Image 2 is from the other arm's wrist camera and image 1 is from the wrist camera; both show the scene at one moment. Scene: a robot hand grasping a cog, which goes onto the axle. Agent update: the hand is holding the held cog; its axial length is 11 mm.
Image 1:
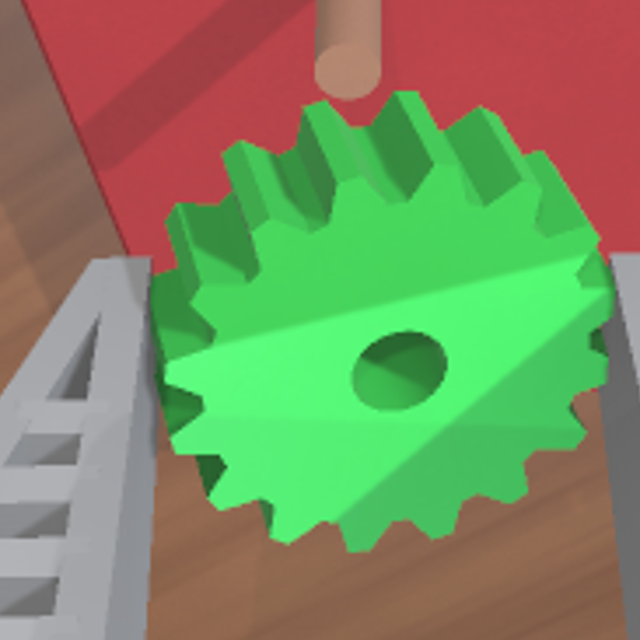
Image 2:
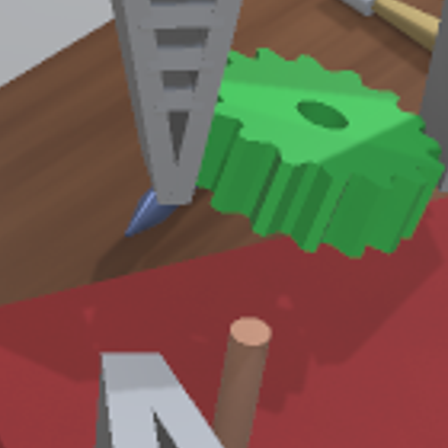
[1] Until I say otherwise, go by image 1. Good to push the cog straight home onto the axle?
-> No. Swing the cog's tail end 14° to the left and 7° further from the camera, pivoting on its leading end. Move the cog 1.6 mm to the left and 0.9 mm nearer to the camera. Then guide it straight on.
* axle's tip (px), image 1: (347,71)
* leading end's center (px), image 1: (364,290)
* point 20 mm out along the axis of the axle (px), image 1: (344,216)
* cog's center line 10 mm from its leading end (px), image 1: (397,366)
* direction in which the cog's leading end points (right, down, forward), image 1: [-0.23, -0.58, 0.78]
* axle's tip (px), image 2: (250,331)
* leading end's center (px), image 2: (293,183)
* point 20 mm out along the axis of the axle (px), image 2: (271,225)
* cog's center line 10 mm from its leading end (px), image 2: (320,119)
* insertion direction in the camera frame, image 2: [-0.03, 0.68, 0.73]
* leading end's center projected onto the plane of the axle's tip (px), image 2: (262,334)
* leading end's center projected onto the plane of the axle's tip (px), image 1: (365,80)
